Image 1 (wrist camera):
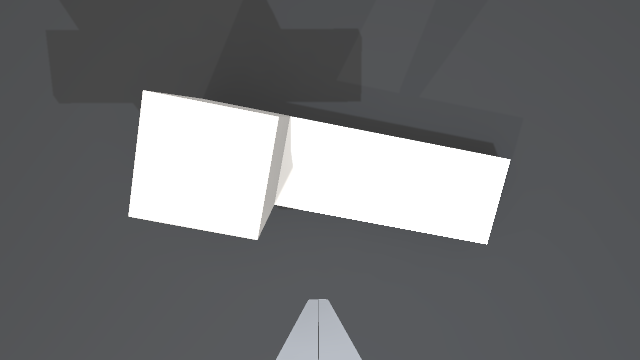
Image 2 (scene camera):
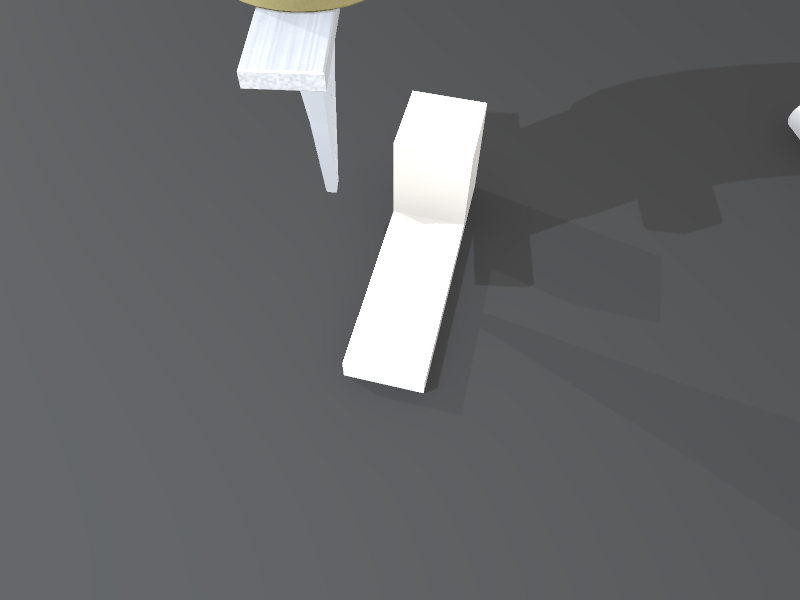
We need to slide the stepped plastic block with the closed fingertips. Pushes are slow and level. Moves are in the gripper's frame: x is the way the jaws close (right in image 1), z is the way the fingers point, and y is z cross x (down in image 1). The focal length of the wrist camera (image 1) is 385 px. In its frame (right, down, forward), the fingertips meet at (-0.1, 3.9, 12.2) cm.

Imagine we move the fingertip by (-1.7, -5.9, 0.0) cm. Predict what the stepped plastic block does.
It slides along with almost no turn.

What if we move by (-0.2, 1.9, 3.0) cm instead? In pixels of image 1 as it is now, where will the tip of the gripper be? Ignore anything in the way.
(313, 313)

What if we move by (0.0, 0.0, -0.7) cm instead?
(318, 316)

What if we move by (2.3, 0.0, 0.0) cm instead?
(389, 303)
